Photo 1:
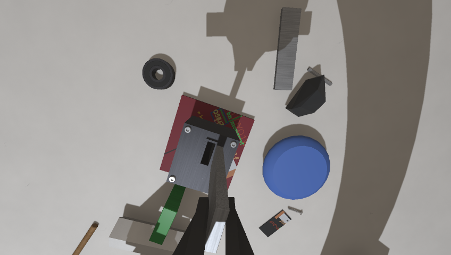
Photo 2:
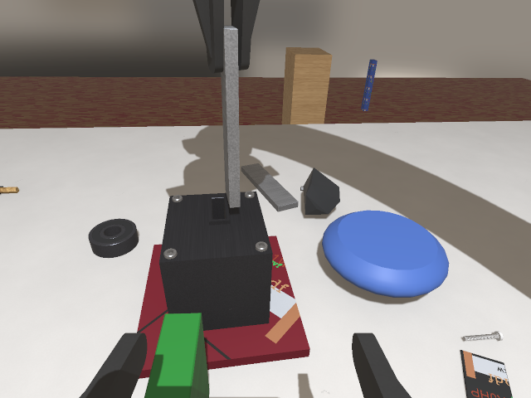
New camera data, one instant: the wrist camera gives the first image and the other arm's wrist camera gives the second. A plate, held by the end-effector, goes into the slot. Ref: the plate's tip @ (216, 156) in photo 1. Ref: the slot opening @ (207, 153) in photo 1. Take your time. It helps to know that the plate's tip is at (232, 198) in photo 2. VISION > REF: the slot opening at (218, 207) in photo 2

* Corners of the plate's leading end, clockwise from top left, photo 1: (216, 145), (222, 146), (216, 168), (210, 166)
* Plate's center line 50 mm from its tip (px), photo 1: (216, 180)
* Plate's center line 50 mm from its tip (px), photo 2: (230, 122)
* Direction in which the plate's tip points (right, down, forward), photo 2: [-0.03, 0.86, 0.51]
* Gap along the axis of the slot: 5.6 mm
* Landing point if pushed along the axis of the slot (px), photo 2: (232, 205)
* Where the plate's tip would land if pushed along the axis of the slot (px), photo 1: (216, 154)
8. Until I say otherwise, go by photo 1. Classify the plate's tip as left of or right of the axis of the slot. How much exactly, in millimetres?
Right, 9.4 mm
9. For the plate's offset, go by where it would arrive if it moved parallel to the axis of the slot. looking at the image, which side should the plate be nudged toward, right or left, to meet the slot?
left
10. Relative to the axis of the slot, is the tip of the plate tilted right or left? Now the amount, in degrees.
0°
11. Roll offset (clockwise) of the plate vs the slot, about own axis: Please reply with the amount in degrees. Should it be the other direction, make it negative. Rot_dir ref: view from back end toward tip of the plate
-3
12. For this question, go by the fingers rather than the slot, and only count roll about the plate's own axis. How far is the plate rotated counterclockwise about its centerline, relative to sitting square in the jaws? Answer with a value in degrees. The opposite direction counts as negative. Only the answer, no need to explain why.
-16
